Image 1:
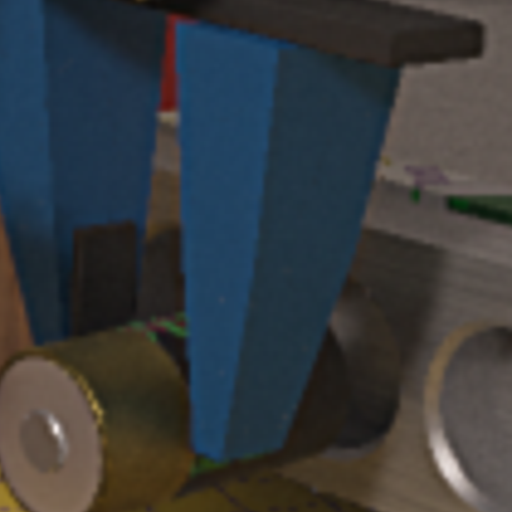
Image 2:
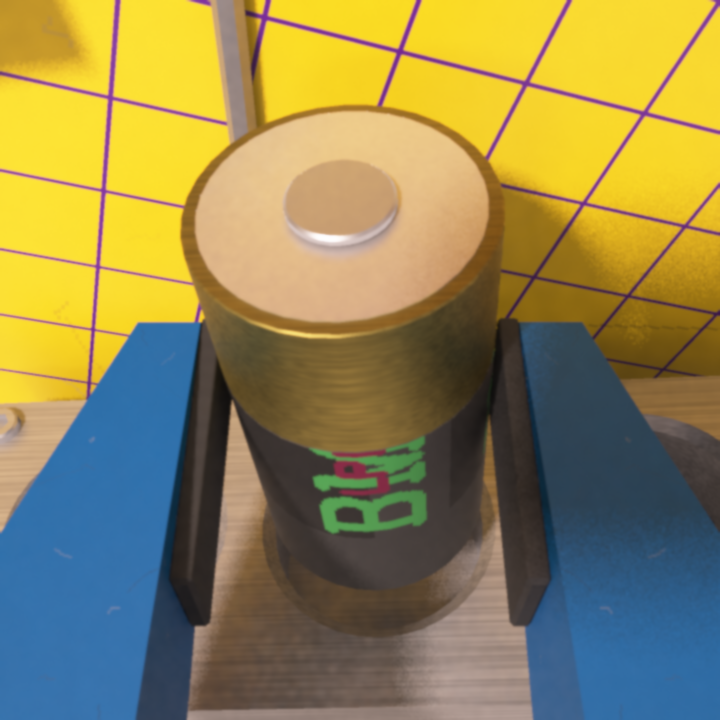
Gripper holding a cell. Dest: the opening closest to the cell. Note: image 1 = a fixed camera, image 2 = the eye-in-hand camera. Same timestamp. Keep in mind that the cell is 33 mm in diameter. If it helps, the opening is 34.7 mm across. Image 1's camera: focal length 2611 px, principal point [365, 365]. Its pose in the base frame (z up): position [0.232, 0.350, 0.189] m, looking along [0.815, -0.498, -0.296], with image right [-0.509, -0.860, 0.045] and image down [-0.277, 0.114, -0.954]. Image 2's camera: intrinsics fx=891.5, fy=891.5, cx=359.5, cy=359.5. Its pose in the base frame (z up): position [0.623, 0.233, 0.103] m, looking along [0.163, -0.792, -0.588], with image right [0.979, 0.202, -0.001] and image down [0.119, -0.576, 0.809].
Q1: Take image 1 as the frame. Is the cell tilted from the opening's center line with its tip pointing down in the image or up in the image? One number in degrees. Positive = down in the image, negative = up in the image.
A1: 0

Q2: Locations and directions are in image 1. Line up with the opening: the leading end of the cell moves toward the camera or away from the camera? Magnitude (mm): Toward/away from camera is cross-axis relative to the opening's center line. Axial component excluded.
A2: 0 mm
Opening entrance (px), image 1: [329, 364]
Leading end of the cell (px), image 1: [290, 375]
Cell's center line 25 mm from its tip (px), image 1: [195, 400]
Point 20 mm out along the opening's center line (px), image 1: [256, 383]
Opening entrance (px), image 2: [378, 521]
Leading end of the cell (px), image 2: [375, 490]
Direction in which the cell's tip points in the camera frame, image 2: [0.07, 0.59, 0.81]
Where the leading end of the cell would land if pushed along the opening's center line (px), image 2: [379, 520]
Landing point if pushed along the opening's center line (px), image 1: [329, 365]
